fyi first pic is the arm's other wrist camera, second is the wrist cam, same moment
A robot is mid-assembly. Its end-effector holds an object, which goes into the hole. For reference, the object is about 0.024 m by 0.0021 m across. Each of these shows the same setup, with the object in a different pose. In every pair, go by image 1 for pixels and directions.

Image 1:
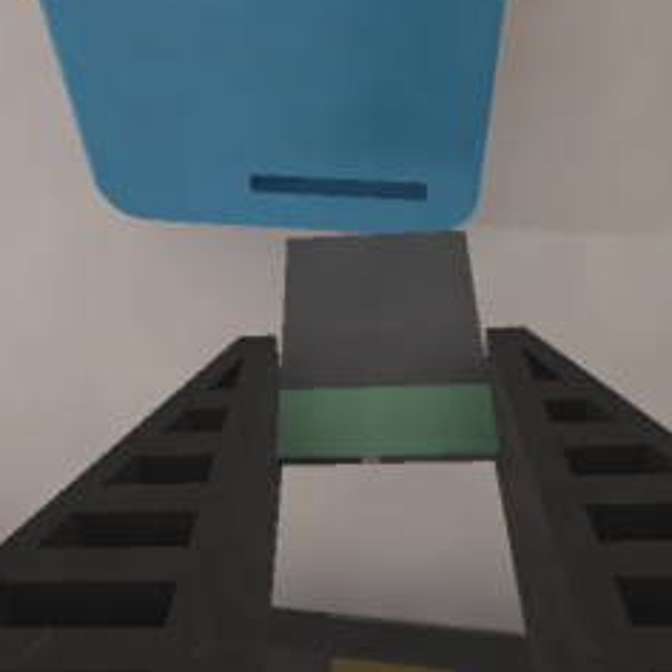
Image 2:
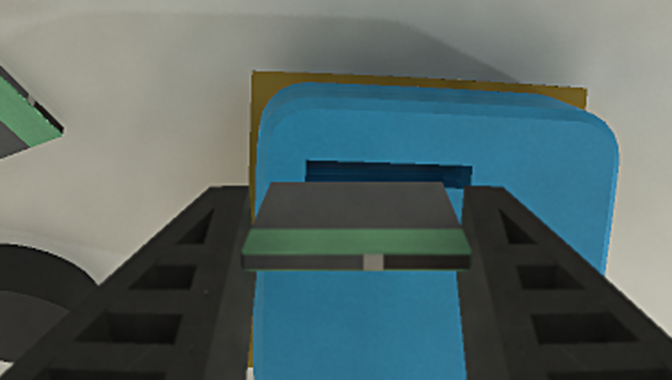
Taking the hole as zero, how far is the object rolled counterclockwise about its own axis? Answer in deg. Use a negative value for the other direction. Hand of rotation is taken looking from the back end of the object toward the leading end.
3
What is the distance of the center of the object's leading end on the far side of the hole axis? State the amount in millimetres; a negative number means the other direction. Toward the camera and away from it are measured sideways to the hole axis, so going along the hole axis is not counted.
-1
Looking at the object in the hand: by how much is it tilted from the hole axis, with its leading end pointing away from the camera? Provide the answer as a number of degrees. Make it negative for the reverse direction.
1
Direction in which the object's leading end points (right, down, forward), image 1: [0.03, -0.68, 0.74]

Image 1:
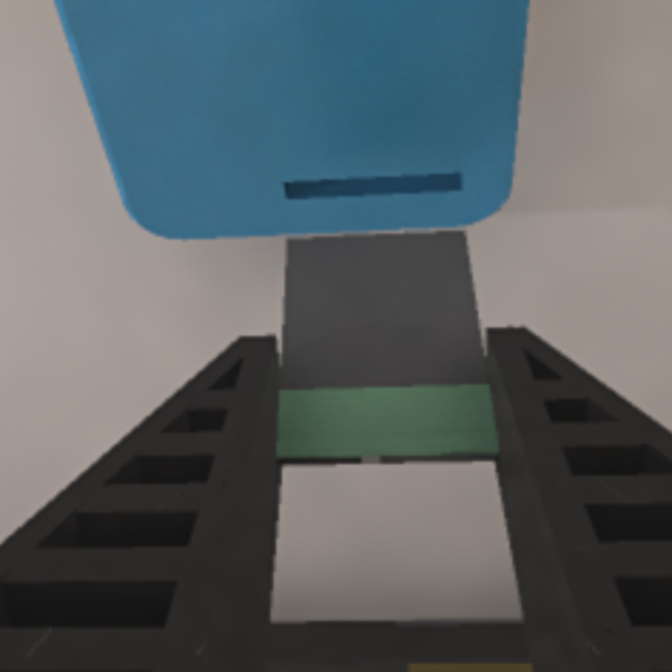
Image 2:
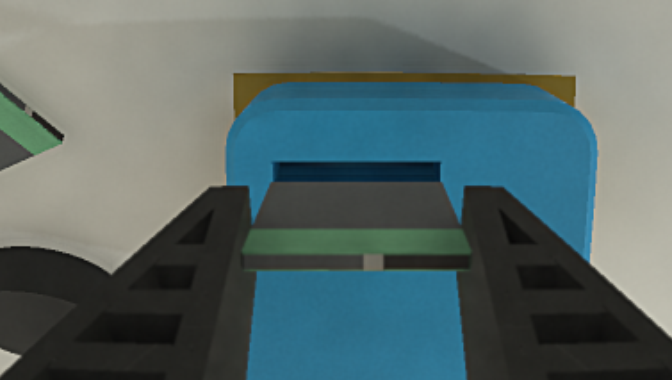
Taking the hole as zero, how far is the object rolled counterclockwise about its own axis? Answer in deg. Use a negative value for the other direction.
0
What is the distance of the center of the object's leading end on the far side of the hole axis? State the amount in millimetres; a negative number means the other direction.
0
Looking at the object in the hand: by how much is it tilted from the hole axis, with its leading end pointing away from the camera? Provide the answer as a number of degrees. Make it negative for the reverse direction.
0
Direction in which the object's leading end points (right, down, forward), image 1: [0.03, -0.68, 0.74]

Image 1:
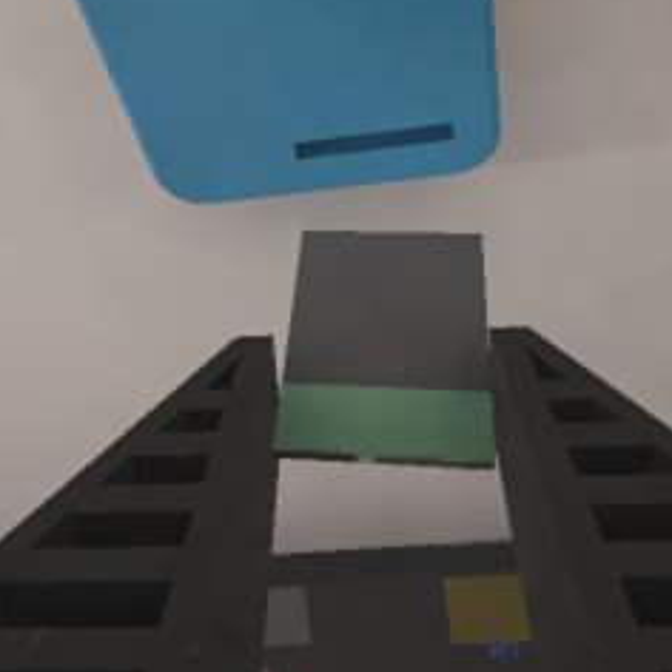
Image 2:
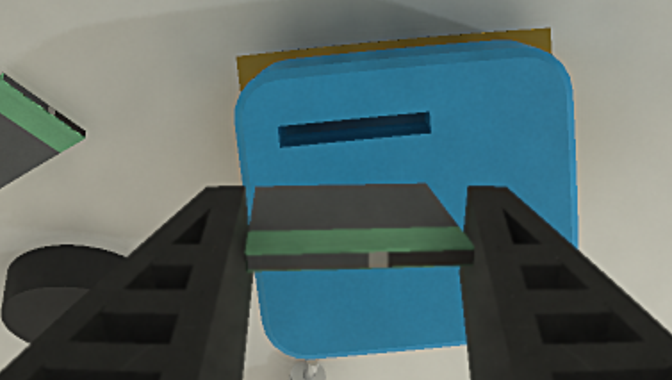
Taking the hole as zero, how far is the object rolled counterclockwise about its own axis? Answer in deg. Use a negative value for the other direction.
-6
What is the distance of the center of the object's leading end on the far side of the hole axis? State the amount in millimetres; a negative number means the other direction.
-5
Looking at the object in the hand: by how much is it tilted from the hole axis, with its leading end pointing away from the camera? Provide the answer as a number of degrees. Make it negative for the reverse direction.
-1
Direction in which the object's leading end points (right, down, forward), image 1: [0.11, -0.69, 0.71]

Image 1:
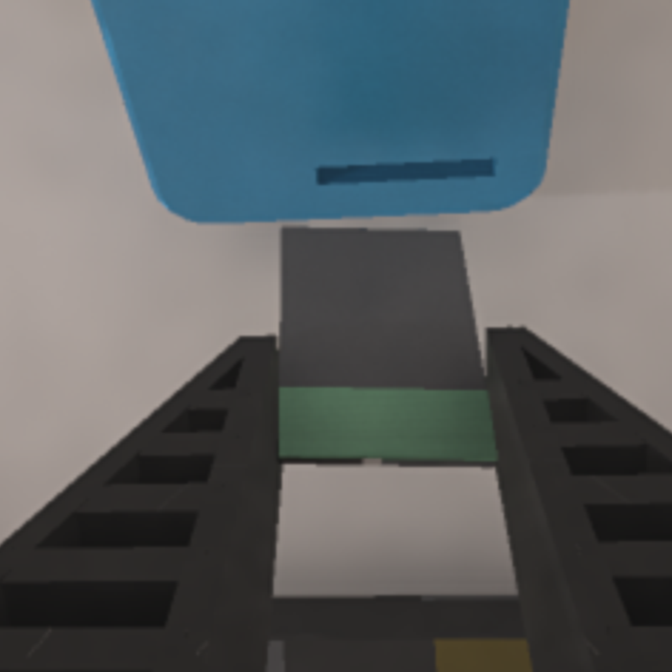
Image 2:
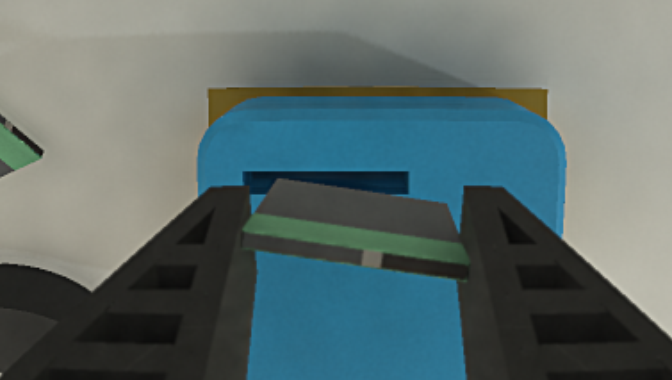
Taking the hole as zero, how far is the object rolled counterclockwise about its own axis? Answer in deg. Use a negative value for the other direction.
-8
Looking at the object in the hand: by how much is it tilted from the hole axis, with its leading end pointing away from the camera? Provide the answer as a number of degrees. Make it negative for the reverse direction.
-1
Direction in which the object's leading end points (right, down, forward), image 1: [0.00, -0.72, 0.70]

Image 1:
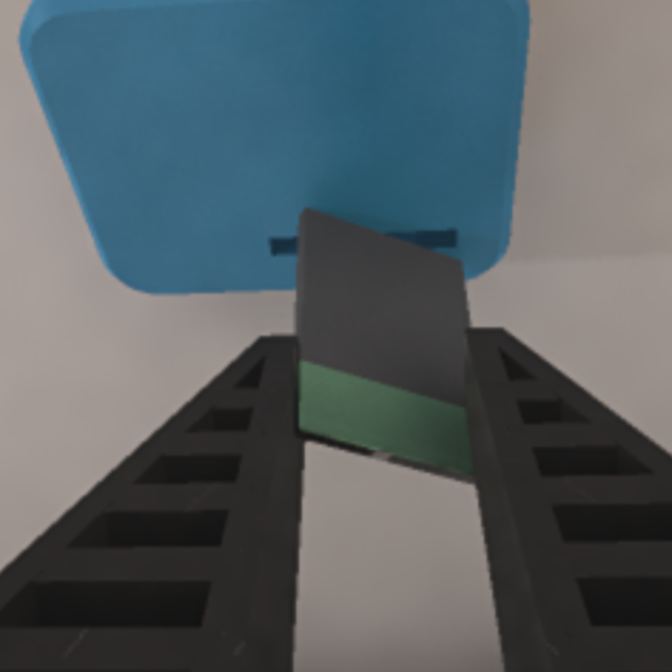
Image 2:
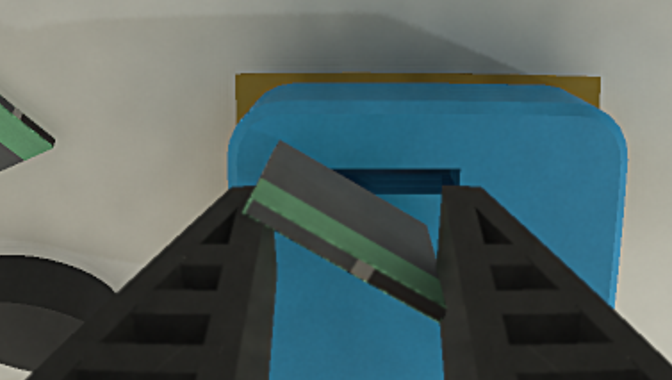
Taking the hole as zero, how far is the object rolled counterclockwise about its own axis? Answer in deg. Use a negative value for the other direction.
-31
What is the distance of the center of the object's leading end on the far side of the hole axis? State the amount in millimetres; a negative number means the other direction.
-1
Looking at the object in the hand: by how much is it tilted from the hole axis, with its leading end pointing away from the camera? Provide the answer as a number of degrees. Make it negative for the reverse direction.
0
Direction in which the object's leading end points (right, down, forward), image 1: [0.03, -0.68, 0.74]

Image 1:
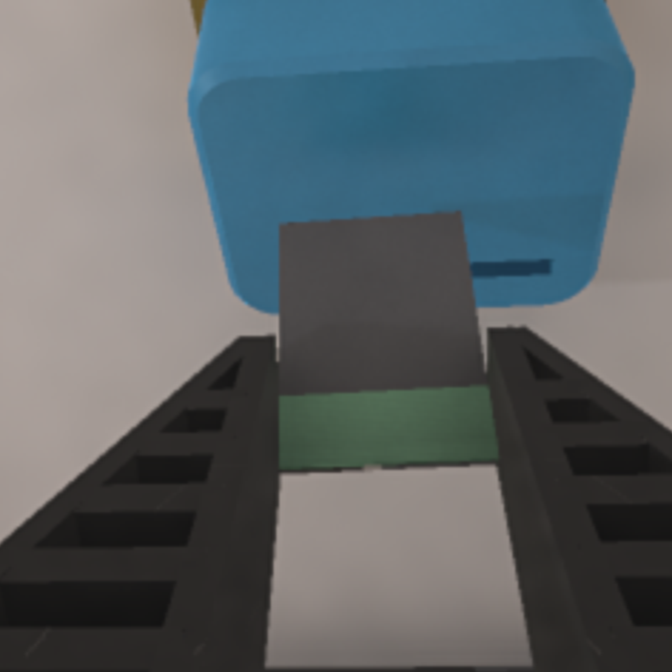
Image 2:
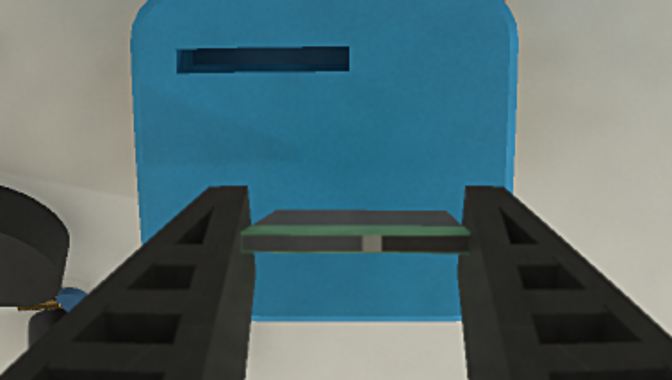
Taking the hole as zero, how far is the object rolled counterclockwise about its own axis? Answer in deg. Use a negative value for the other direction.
0
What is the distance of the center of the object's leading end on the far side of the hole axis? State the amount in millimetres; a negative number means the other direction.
-22
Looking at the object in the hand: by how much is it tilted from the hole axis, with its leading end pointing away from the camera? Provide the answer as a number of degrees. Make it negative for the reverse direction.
-11
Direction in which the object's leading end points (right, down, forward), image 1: [-0.01, -0.80, 0.60]
